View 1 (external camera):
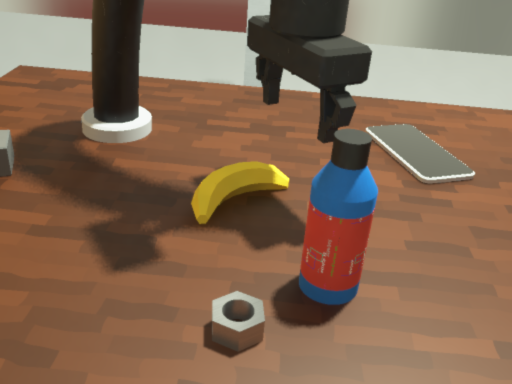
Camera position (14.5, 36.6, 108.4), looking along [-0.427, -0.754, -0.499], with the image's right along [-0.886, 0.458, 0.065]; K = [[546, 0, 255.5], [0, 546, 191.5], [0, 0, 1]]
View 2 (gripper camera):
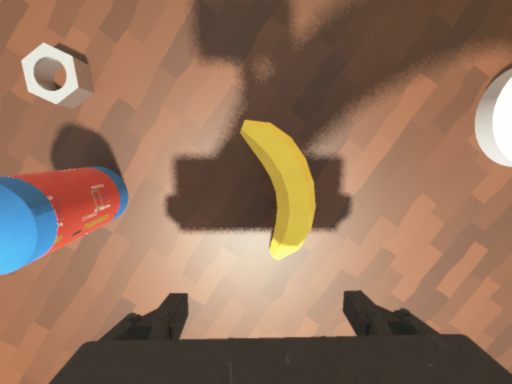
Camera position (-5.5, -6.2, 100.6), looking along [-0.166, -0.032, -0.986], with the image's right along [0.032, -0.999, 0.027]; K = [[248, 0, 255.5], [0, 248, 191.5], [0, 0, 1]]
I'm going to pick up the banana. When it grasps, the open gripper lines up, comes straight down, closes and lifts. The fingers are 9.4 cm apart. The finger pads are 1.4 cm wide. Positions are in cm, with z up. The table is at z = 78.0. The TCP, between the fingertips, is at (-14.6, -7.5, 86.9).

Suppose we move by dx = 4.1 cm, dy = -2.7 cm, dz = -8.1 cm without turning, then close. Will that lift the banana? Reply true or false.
true

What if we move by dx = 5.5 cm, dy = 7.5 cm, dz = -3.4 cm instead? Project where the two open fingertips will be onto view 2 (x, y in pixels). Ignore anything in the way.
(89, 199) and (225, 198)

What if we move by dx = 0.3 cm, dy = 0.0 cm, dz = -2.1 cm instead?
(195, 281) and (332, 279)

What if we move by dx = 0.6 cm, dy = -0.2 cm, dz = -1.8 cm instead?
(198, 279) and (336, 277)
